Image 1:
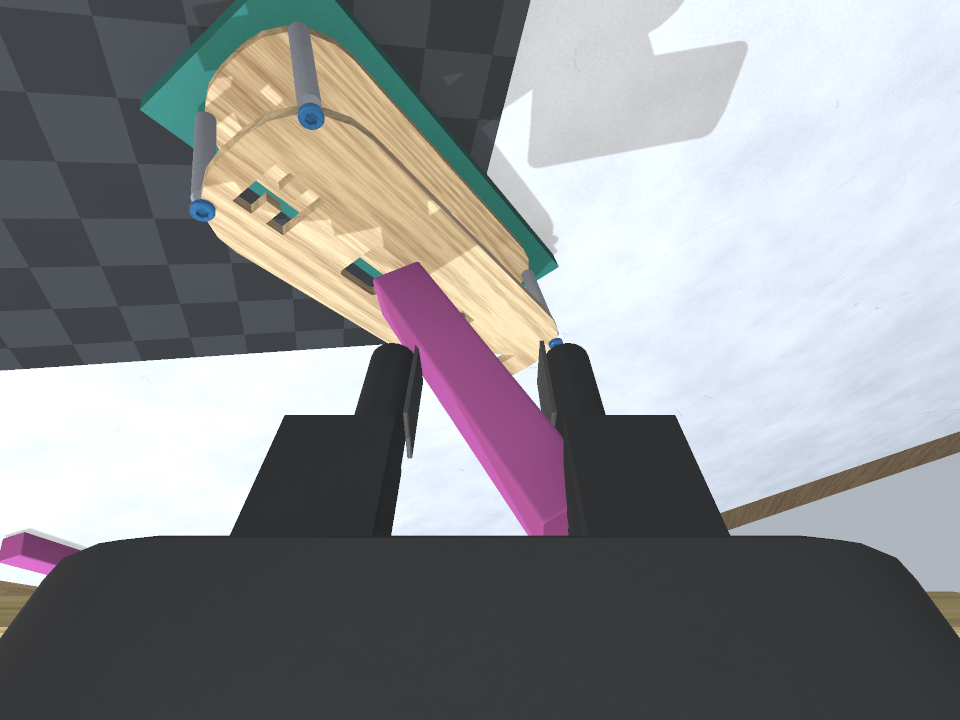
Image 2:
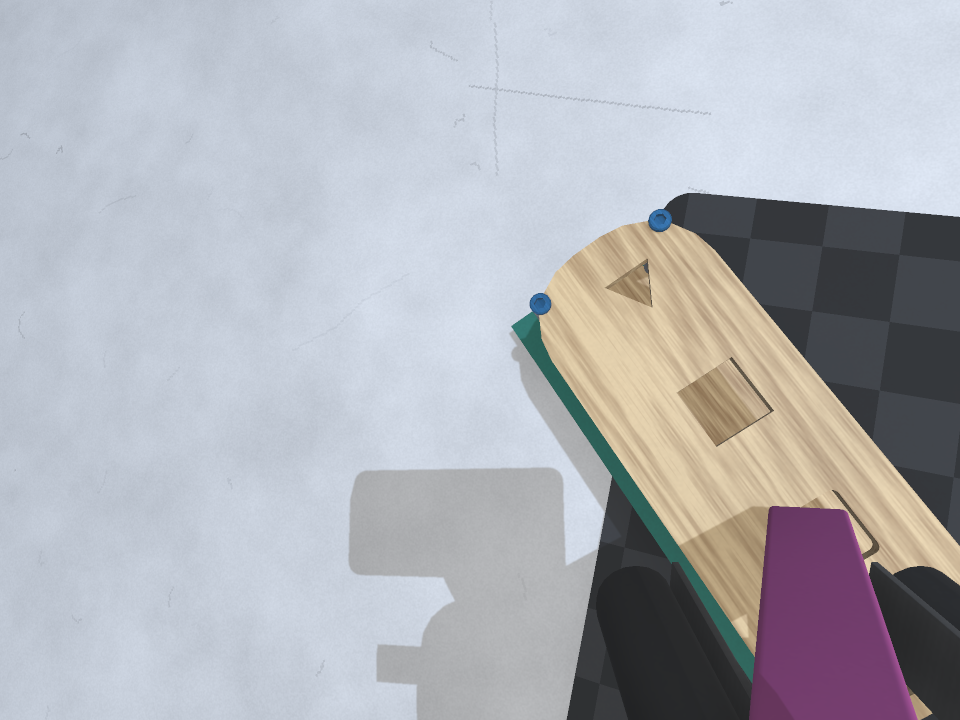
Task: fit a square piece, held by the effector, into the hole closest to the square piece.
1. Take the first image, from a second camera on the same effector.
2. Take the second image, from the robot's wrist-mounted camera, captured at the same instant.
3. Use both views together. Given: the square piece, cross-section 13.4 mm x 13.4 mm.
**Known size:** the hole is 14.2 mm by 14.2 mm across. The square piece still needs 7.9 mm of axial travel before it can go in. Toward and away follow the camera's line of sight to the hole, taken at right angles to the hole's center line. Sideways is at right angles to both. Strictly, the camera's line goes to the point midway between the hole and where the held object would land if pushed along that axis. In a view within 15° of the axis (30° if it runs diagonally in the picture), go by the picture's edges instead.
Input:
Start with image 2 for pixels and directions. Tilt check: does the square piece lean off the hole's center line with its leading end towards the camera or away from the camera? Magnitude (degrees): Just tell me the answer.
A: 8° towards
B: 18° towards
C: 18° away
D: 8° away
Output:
D
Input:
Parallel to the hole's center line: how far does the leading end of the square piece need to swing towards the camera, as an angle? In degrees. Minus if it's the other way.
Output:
8
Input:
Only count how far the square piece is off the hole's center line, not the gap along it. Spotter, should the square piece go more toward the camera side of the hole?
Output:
No
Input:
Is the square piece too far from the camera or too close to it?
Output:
Too close to the camera, by 5 mm.
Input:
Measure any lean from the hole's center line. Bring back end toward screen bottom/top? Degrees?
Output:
Toward screen top, 16°
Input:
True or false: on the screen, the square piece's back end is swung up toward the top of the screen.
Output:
False
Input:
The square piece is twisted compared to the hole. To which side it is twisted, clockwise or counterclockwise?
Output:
Clockwise
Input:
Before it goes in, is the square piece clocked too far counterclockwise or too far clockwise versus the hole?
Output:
clockwise
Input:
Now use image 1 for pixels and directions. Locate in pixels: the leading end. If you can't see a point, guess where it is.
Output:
[400, 288]
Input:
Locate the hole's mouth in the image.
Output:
[376, 271]
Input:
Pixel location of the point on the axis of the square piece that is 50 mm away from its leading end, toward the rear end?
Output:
[491, 412]
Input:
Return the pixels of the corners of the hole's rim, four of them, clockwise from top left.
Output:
[338, 272], [378, 243], [411, 270], [373, 296]
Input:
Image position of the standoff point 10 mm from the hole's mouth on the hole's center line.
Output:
[381, 298]
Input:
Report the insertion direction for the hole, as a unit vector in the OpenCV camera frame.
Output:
[-0.25, -0.80, 0.55]
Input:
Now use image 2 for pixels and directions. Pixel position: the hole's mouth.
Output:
[826, 535]
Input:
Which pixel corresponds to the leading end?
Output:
[809, 541]
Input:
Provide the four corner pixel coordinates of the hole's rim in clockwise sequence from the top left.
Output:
[773, 523], [834, 487], [882, 549], [819, 585]
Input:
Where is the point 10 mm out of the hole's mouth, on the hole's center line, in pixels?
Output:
[845, 544]
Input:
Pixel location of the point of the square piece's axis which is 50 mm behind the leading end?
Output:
[825, 685]
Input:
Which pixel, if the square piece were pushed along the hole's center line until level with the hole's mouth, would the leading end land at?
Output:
[797, 534]
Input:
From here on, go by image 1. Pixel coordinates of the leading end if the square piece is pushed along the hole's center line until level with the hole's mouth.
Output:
[395, 268]
